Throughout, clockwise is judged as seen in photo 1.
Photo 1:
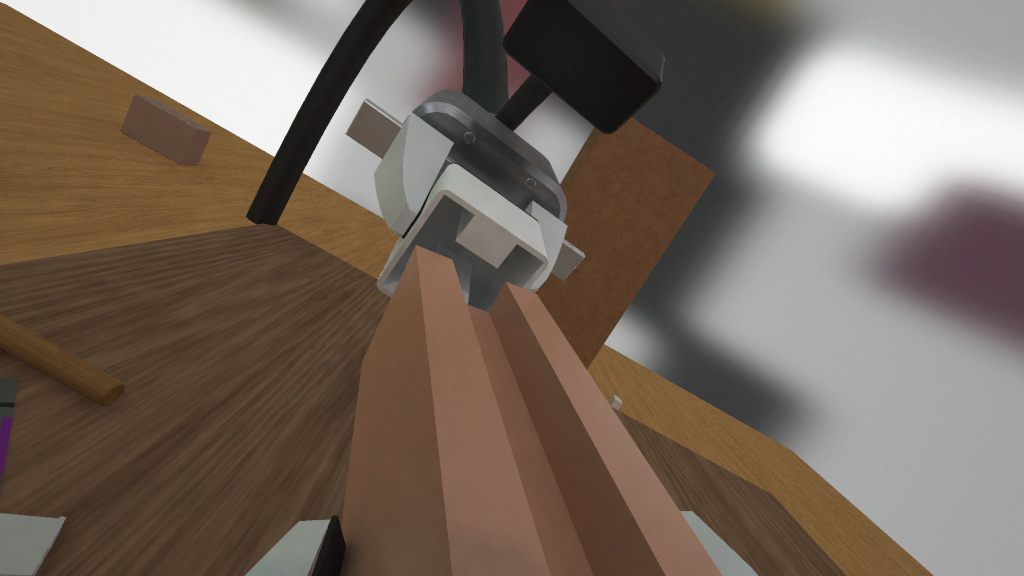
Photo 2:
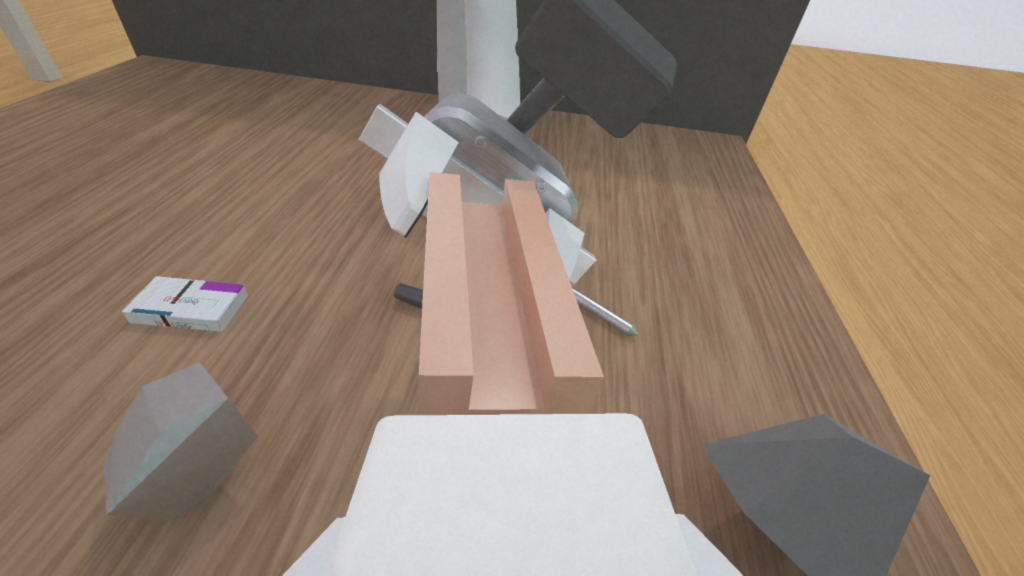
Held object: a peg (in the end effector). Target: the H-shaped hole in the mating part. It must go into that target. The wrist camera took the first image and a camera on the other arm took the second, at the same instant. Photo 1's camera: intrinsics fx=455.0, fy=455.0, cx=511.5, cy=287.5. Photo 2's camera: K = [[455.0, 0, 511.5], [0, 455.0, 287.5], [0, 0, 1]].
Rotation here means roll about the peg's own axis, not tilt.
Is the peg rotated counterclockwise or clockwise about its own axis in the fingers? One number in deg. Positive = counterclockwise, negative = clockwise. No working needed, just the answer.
-28

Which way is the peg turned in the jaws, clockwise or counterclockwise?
clockwise

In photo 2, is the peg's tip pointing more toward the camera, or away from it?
toward

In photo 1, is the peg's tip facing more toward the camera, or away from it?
away
